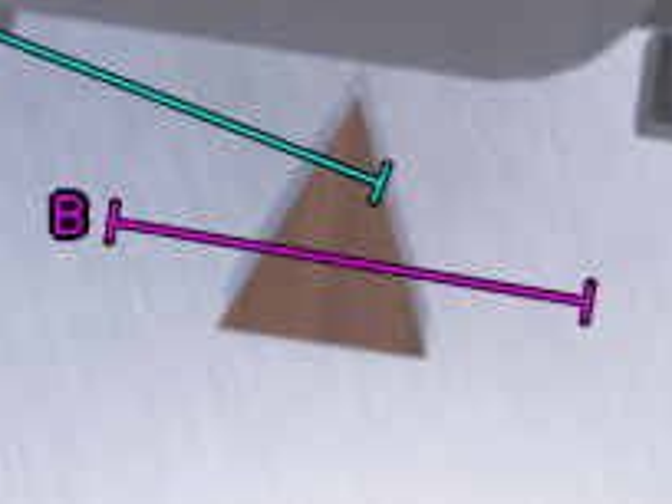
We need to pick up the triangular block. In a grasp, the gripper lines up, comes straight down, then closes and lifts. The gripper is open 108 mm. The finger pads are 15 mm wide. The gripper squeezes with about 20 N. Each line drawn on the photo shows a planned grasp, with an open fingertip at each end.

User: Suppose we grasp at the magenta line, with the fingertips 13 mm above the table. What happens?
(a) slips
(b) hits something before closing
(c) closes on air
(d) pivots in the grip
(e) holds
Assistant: e
